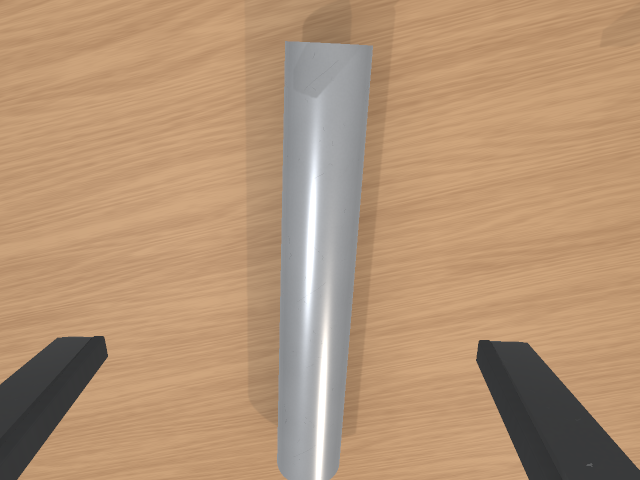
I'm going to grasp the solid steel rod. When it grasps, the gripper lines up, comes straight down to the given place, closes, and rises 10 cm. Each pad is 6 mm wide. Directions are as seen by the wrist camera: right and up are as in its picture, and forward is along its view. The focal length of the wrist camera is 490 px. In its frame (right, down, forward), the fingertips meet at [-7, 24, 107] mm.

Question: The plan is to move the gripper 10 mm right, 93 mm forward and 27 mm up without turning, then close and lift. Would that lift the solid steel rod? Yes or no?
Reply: No

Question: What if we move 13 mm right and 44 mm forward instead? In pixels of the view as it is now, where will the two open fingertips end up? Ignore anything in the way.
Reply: [212, 314] and [474, 317]

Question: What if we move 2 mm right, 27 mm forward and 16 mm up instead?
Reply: [155, 268] and [451, 270]

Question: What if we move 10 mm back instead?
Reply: [86, 355] and [492, 360]

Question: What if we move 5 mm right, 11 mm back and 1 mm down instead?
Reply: [110, 363] and [521, 368]

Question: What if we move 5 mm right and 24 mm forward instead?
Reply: [164, 326] and [468, 329]

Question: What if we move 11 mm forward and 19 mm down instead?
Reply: [127, 414] and [461, 419]

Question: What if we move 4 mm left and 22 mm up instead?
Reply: [88, 246] and [457, 248]
